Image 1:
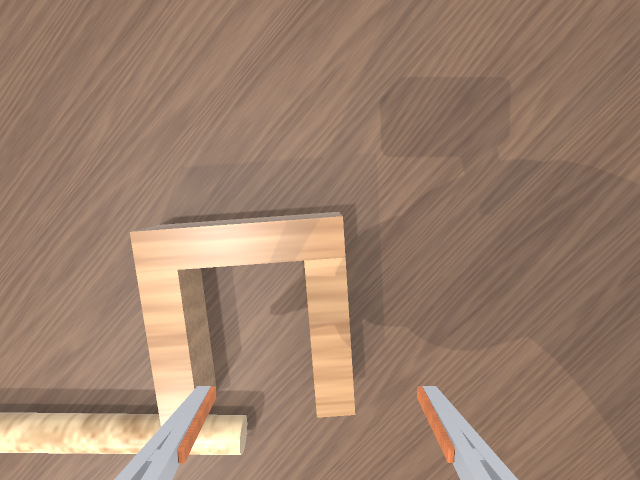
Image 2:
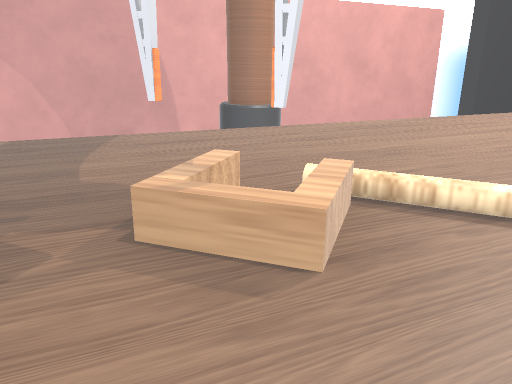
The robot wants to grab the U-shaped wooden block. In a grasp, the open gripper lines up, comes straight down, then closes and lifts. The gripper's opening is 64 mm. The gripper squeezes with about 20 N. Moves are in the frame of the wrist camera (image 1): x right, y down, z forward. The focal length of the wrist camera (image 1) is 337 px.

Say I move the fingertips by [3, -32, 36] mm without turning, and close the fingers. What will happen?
It's held firmly, and lifts cleanly.

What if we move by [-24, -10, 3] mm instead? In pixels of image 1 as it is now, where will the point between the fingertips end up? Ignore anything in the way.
[243, 356]

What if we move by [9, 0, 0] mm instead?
[344, 391]
